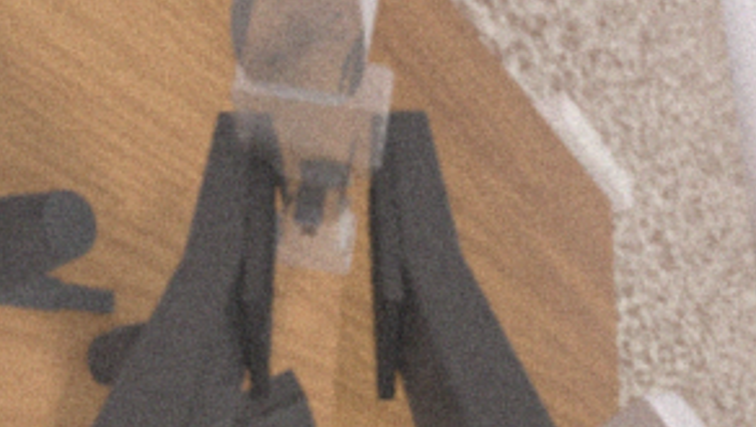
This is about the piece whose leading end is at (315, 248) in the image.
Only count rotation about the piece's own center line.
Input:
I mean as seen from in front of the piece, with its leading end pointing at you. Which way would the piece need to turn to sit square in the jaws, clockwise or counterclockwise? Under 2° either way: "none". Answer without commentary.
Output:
clockwise
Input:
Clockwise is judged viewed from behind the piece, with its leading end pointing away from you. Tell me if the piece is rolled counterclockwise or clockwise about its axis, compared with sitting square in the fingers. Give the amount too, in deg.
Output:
clockwise, 9.9°
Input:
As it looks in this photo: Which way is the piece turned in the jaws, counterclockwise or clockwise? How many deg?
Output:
clockwise, 9.9°
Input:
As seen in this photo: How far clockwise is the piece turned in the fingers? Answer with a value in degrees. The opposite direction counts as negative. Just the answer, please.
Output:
+9.9
